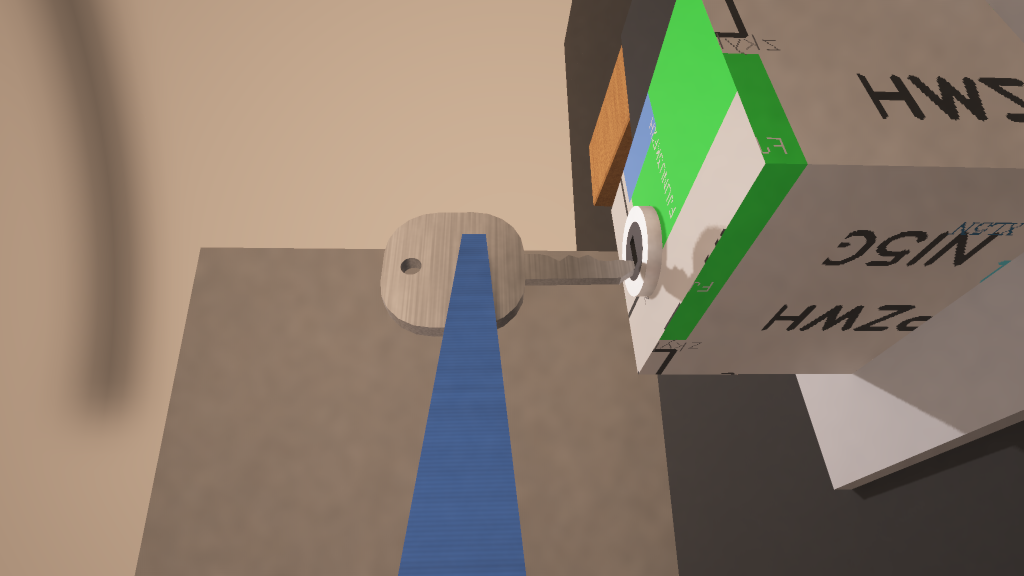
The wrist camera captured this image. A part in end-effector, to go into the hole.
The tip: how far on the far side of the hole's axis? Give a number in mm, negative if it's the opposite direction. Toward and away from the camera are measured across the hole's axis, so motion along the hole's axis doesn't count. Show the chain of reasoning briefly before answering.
Tip at (633, 268), hole at (633, 251)
Gap along the axis ≈ 1.2 mm
Pushed straight in, it lands at (639, 268)
Its miss has a component of 5.9 px to the near side
Scale that way ≈ 1.43 px/mm
Offset = 5.9 / 1.43 = 4.1 mm
Answer: -4.1
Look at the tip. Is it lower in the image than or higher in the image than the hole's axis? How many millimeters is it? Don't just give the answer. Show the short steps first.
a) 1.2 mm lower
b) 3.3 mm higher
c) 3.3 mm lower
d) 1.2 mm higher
Tip at (633, 268), hole at (633, 251)
Gap along the axis ≈ 1.2 mm
Pushed straight in, it lands at (639, 268)
Its miss has a component of 16.7 px toward the bottom of the picture
Scale that way ≈ 5.02 px/mm
Offset = 16.7 / 5.02 = 3.3 mm
Answer: c
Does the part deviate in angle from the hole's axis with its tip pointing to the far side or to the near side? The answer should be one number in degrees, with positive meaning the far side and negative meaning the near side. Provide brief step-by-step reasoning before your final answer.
If it were straight, the part would be seen about 74° from end-on
It's seen about 76° from end-on
Its rear end leans 76 - 74 = 2° to the far side, so its tip points to the near side
Answer: -2
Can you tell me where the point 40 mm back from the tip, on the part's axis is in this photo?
(428, 270)
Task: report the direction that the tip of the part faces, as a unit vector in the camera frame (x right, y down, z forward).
[1.00, -0.01, 0.03]
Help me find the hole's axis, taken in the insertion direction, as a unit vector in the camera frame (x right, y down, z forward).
[1.00, 0.01, 0.06]
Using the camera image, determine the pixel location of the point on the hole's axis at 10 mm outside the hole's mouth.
(585, 250)
